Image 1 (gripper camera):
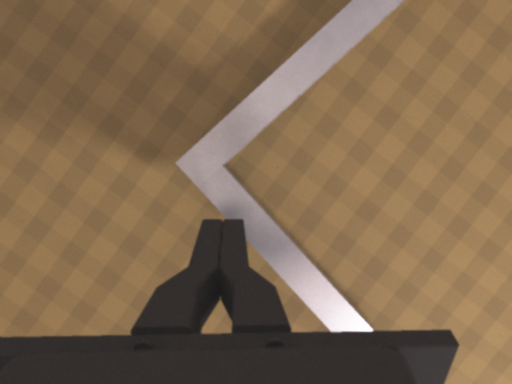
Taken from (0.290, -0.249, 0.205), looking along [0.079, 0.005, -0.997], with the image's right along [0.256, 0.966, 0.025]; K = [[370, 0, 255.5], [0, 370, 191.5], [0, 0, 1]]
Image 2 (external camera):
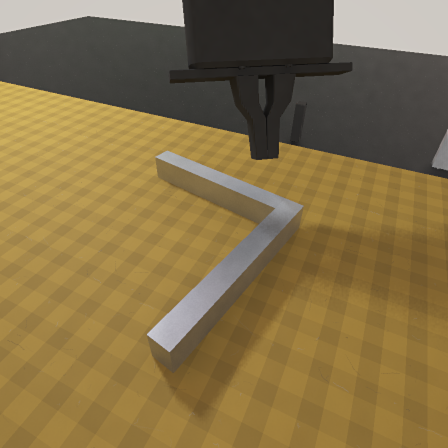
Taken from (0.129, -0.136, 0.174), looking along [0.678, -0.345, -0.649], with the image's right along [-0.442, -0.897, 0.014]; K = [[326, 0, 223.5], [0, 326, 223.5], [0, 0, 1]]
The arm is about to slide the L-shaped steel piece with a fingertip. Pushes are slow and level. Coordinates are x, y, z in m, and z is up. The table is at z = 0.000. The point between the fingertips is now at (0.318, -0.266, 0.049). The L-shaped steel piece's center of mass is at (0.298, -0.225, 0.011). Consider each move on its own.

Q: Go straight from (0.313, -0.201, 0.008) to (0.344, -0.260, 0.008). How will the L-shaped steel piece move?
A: It slides, and turns clockwise by about 15° (seen from above).

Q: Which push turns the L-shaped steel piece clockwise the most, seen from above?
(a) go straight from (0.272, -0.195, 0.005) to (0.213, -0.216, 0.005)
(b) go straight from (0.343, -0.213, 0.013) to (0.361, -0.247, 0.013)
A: (b)

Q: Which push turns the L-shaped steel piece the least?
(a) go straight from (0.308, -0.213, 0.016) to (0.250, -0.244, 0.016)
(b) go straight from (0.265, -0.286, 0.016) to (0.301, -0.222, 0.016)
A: (a)

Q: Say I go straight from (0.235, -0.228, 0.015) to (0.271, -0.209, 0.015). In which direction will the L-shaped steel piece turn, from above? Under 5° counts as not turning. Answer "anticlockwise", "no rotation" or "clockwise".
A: clockwise

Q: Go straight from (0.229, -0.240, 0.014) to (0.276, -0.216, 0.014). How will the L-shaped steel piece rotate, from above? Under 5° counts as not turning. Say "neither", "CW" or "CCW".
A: CW

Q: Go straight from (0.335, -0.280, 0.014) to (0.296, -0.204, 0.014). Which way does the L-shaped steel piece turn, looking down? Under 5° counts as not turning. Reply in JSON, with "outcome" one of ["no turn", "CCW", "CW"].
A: {"outcome": "CCW"}

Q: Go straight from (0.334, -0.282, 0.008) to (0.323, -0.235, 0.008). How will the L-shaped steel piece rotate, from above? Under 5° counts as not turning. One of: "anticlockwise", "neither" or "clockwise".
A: anticlockwise

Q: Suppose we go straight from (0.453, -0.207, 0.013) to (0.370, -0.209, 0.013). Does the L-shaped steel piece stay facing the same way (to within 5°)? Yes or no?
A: Yes

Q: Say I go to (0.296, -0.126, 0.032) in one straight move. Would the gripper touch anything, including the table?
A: No.

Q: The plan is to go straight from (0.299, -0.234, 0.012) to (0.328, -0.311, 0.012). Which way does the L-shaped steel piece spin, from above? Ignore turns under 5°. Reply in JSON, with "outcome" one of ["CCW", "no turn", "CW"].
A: {"outcome": "no turn"}

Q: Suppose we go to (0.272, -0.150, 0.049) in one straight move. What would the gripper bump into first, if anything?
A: Nothing

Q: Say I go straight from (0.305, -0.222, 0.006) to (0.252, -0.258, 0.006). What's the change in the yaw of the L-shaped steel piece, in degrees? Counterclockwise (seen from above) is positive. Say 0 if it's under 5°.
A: 0

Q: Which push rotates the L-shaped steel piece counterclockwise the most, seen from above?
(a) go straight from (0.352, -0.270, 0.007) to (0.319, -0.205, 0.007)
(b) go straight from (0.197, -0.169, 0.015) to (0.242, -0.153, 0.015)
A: (a)

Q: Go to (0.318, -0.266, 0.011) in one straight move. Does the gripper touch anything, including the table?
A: Yes

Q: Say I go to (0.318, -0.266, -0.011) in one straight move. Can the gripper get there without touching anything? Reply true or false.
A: false

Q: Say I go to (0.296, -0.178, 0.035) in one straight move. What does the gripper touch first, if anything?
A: Nothing
